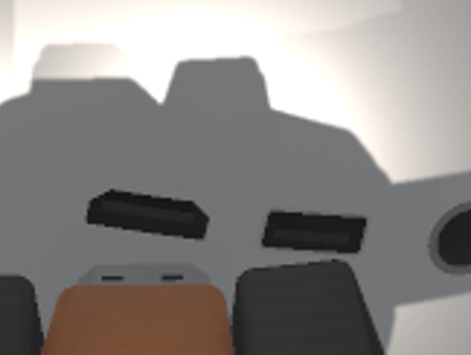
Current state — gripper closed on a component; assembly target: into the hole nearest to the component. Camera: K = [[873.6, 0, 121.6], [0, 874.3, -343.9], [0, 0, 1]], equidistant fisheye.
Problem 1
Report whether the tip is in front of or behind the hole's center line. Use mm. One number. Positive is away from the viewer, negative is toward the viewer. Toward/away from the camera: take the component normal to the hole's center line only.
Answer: 3.2
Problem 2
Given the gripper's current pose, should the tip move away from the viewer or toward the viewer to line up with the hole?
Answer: Toward
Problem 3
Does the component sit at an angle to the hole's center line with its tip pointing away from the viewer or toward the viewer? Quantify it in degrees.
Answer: Away, 2°
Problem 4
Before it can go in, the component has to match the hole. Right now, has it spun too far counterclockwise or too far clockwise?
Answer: counterclockwise
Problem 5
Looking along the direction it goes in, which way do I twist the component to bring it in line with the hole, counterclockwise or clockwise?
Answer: Twist it 12° clockwise.
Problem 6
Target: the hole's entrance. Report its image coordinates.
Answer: [148, 214]
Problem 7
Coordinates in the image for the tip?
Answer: [144, 280]
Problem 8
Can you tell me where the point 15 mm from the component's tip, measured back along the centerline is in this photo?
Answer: [139, 342]
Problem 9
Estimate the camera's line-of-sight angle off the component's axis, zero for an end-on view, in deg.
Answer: 25°
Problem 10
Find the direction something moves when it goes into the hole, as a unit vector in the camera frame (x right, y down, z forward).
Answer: [0.01, 0.26, 0.97]
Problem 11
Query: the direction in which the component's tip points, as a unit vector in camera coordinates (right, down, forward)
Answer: [0.05, 0.28, 0.96]
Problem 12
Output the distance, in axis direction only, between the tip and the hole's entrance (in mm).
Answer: 12.7 mm
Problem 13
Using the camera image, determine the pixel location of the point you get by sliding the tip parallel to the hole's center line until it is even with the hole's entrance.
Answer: [142, 237]
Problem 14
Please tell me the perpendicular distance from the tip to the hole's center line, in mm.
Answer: 3.3 mm
